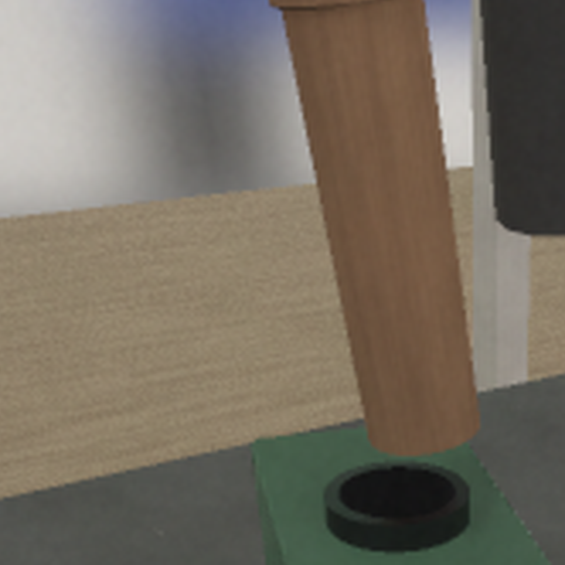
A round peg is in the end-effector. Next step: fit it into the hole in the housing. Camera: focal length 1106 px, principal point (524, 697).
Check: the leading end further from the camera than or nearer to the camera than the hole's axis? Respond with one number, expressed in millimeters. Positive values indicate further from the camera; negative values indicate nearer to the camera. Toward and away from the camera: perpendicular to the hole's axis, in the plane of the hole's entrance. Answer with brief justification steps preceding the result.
Leading end at (424, 429), hole at (397, 491)
Gap along the axis ≈ 10.0 mm
Pushed straight in, it lands at (425, 474)
Its miss has a component of 16.8 px further from the camera
Scale that way ≈ 2.07 px/mm
Offset = 16.8 / 2.07 = 8.1 mm
Final answer: 8.1

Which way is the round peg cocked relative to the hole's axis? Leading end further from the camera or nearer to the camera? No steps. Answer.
Further

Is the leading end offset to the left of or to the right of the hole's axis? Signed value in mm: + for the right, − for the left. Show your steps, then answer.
Leading end at (424, 429), hole at (397, 491)
Gap along the axis ≈ 10.0 mm
Pushed straight in, it lands at (425, 474)
Its miss has a component of 29.4 px to the right
Scale that way ≈ 4.79 px/mm
Offset = 29.4 / 4.79 = 6.1 mm
Final answer: 6.1

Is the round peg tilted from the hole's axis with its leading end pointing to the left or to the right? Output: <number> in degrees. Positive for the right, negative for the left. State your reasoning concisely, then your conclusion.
Leading end at (424, 429)
50 mm back along its center line: (380, 170)
If it were straight, that would be at (415, 166)
The difference has a component of 34.8 px to the left
At about 5.59 px/mm, that's 34.8 / 5.59 = 6.2 mm
Its upper end leans asin(6.2 / 50) = 7° that way, so its leading end points to the right
Final answer: 7

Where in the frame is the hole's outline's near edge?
(397, 518)

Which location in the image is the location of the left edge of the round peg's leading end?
(368, 437)

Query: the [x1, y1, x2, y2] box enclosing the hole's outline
[338, 467, 455, 518]

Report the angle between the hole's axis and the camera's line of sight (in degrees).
64 degrees

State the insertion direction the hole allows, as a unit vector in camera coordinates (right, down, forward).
[-0.02, 0.81, 0.59]

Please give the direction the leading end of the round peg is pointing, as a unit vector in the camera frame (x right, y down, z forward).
[0.10, 0.77, 0.63]
